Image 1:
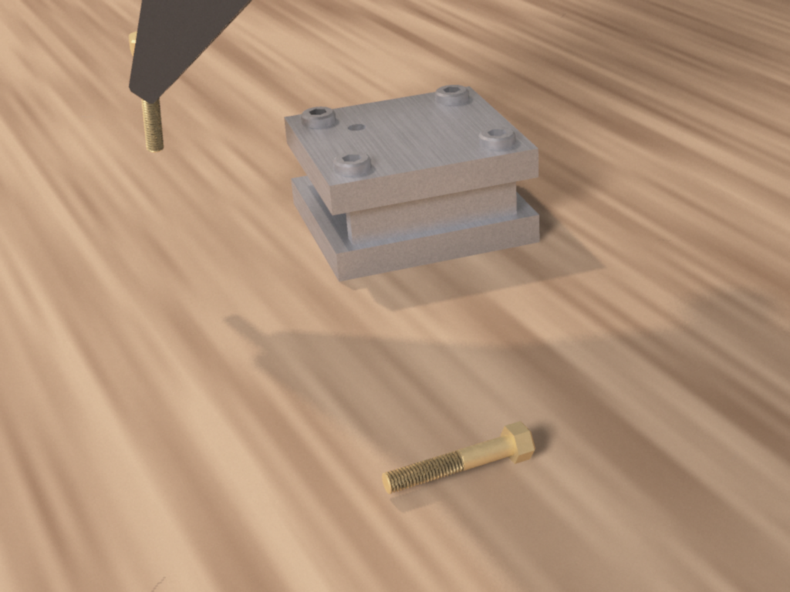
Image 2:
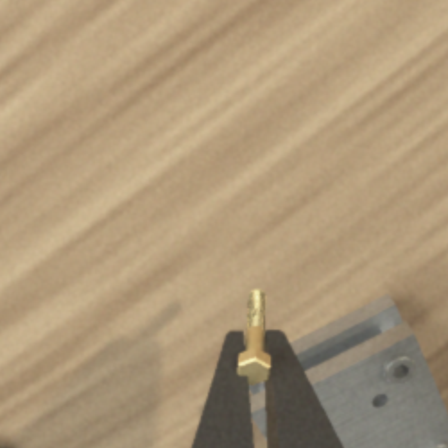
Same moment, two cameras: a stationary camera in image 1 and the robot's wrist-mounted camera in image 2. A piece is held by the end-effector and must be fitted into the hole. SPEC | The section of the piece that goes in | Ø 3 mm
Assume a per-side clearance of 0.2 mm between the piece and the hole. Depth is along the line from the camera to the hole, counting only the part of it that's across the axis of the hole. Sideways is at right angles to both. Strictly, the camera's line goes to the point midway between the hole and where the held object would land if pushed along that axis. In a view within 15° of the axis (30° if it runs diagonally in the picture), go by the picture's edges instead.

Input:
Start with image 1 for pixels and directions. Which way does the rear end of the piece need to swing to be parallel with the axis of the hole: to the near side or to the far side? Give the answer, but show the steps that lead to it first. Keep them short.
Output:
Tip at (155, 148)
10 mm back along its center line: (150, 95)
If it were straight, that would be at (145, 91)
The difference has a component of 3.5 px to the near side
At about 2.01 px/mm, that's 3.5 / 2.01 = 1.7 mm
Its rear end leans asin(1.7 / 10) = 10° that way, so its tip points to the far side
=> far side
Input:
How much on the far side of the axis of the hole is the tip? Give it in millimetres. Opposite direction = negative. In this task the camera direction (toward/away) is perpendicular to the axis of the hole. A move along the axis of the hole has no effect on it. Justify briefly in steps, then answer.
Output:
Image 1: tip at (155, 148), hole at (356, 127)
Image 2: tip at (257, 295), hole at (380, 400)
Let g be the gap along the axis, d the offset away from image 1's camera, and s the offset to the right in image 1
s ≈ -35.6 mm
In image 1 it looks -0.7 mm out along the axis: 0.93 g + 0.36 d + 0.03 s = -0.7
In image 2 it looks -11.0 mm across the axis (right is positive): 0.99 d - 0.15 s = -11.0
Solving: g = 6.8 mm, d = -16.5 mm
=> -16.5
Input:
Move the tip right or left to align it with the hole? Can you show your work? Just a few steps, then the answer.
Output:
Tip at (155, 148), hole at (356, 127)
Gap along the axis ≈ 6.7 mm
Pushed straight in, it lands at (161, 184)
Its miss has a component of 200.8 px left
Scale that way ≈ 5.64 px/mm
Offset = 200.8 / 5.64 = 35.6 mm
=> right
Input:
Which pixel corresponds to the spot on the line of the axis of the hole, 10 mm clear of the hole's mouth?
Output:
(352, 75)
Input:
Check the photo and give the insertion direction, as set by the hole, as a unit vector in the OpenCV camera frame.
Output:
[0.06, 0.88, 0.48]
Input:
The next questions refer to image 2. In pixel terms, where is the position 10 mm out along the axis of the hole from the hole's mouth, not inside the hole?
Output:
(393, 429)
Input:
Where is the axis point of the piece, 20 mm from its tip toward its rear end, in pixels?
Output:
(253, 369)
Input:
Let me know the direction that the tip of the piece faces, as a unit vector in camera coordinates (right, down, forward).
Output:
[0.14, -0.33, 0.93]
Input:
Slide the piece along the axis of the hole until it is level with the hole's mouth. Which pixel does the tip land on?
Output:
(252, 279)
